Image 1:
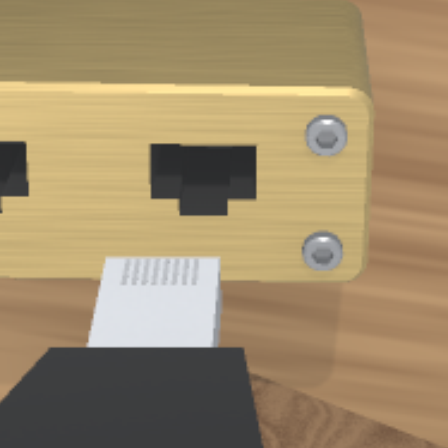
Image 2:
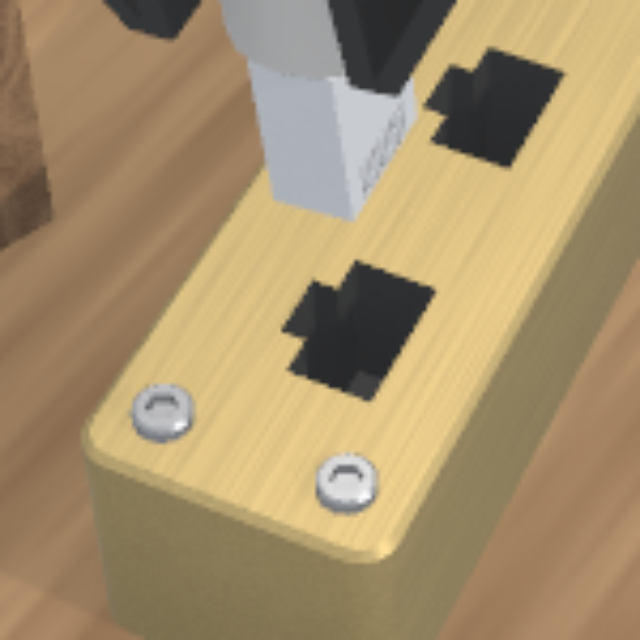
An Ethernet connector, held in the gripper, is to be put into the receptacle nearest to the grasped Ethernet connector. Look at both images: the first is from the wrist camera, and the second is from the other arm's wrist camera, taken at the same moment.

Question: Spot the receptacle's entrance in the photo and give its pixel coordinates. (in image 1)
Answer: (203, 172)

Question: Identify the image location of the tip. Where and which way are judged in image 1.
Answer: (164, 280)

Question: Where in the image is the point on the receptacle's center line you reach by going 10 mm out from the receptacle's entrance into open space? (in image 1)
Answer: (196, 224)

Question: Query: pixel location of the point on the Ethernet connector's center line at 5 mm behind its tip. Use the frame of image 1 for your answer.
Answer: (159, 317)

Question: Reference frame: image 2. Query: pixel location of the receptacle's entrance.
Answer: (362, 329)

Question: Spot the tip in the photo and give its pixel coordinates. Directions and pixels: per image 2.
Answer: (346, 160)

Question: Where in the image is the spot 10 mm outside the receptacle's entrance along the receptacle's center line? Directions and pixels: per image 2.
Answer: (360, 249)

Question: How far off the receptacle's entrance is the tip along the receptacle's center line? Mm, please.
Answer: 16.2 mm

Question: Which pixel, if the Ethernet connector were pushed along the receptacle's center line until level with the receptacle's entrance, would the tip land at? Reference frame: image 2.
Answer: (350, 294)

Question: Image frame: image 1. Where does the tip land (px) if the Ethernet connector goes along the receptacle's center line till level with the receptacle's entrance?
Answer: (179, 190)

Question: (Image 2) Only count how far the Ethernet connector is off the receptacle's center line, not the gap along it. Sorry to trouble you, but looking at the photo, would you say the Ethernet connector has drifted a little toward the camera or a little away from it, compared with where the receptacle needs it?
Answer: away

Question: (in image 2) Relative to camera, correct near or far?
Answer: Near

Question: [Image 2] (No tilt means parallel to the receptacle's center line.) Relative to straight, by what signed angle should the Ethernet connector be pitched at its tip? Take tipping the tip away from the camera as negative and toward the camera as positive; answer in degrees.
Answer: -2.7°

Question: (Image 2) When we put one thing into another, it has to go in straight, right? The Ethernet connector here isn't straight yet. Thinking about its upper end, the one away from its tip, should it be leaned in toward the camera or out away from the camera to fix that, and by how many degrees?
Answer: In toward the camera, 2.7 degrees.

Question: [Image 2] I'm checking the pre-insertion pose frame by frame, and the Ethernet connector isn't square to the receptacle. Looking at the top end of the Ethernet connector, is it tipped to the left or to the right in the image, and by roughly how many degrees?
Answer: To the left, about 4.9°

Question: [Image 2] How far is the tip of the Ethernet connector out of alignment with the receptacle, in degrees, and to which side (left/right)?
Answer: 4.9 degrees, right

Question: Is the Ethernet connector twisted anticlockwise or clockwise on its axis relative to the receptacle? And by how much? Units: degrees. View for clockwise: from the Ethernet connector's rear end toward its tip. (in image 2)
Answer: 1.2 deg anticlockwise
